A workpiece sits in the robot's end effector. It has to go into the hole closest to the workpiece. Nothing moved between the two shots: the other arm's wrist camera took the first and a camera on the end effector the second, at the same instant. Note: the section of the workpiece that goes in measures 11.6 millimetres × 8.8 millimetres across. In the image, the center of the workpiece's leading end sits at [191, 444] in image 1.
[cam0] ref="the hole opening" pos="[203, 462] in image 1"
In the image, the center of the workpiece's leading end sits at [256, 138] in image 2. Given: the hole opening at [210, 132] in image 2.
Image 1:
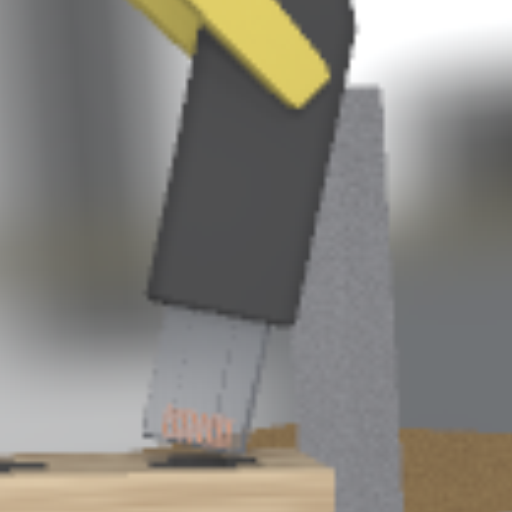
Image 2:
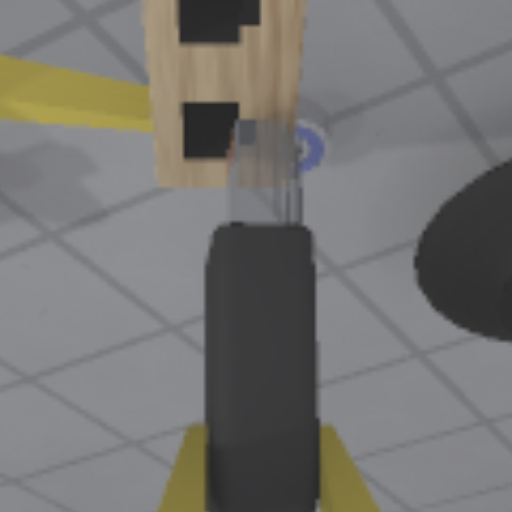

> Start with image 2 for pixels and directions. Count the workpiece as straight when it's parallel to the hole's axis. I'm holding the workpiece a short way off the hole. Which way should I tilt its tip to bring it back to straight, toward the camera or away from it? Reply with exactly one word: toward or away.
away
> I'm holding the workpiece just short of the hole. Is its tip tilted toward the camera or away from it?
Toward the camera.
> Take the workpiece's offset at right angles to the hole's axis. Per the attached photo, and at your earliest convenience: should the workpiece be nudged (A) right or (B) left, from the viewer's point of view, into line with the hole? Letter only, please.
B
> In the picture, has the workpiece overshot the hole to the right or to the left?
It has overshot to the right.
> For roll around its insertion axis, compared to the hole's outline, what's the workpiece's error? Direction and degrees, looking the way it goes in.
Clockwise 5°
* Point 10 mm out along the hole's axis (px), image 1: [203, 371]
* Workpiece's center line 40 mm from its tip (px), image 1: [262, 92]
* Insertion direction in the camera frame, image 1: [0.01, 0.99, 0.11]
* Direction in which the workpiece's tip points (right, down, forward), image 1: [-0.19, 0.98, 0.09]
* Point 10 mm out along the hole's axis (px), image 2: [211, 195]
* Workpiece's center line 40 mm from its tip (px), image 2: [260, 436]
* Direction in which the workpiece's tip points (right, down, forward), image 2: [-0.02, -0.96, 0.27]
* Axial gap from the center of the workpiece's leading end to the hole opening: 1.3 mm
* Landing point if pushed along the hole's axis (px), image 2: [256, 130]
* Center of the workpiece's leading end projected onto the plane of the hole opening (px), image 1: [191, 455]
